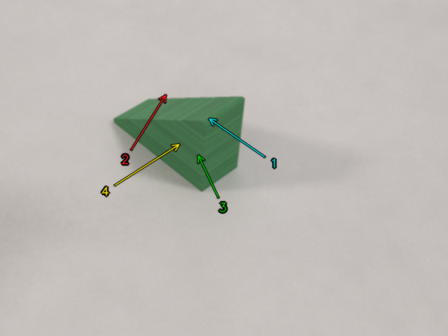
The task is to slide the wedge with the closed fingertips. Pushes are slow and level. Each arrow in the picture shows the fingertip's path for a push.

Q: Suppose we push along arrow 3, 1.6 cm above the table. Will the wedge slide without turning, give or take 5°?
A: Yes.
